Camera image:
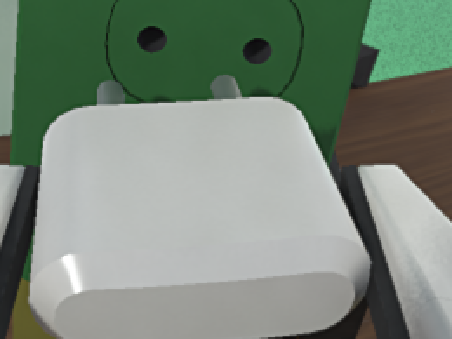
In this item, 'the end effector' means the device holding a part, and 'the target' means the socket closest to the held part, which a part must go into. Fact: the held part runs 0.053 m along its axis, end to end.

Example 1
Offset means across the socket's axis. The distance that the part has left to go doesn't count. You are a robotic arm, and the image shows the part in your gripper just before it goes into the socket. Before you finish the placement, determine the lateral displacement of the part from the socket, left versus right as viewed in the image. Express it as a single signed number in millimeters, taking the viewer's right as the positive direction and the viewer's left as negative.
-7 mm
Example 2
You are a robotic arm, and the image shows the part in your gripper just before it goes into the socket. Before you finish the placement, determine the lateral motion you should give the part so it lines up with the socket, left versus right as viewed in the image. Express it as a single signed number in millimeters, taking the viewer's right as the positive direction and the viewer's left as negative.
+7 mm
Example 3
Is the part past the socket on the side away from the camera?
Yes
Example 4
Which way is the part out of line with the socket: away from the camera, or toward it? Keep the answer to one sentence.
It is out of line away from the camera.
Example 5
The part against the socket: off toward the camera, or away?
away
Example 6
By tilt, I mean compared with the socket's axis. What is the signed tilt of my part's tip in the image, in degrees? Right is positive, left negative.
-5°
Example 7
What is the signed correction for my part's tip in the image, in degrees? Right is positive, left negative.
5°
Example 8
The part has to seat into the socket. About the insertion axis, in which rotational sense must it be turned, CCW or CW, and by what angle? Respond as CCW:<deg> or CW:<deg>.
CW:8
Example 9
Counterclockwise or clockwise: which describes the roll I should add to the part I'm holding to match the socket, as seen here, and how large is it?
Clockwise, 8°.
